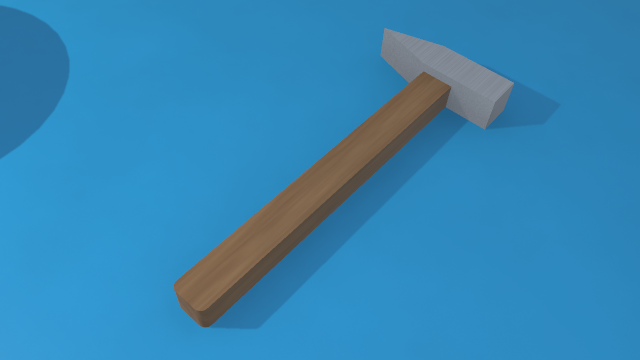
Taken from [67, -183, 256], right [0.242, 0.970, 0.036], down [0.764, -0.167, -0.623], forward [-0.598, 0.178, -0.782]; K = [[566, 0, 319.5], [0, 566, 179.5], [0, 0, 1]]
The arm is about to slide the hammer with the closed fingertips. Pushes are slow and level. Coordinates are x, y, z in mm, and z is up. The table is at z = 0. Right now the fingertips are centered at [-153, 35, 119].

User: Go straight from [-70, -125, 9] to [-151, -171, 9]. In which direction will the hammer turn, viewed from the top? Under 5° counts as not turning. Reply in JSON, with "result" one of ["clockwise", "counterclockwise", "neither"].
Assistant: {"result": "clockwise"}
